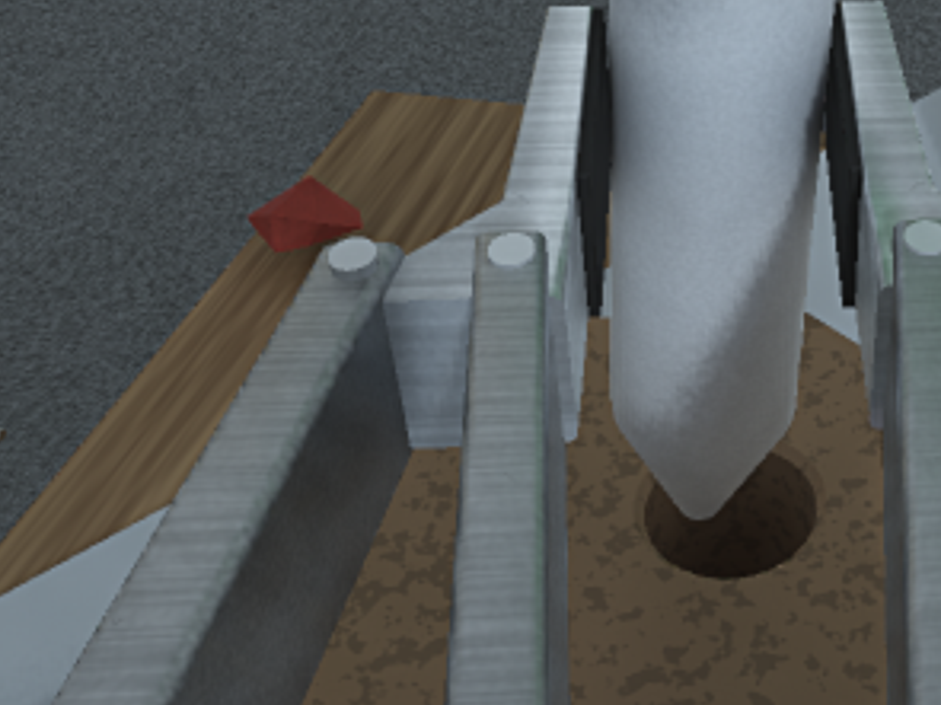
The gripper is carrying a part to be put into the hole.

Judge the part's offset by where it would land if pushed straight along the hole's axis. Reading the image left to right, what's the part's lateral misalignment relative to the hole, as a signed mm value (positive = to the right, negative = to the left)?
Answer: -5 mm
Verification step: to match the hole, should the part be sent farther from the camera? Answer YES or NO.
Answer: YES
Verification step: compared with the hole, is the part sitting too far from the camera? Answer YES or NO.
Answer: NO
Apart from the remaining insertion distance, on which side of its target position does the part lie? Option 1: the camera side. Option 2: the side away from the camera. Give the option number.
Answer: 1
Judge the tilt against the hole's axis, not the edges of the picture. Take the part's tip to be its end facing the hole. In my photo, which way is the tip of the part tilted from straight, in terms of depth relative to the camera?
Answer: Away from the camera
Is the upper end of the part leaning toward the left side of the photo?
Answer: No
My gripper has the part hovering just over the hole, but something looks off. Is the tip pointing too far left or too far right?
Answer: Too far left.
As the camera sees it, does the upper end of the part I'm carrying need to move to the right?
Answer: No
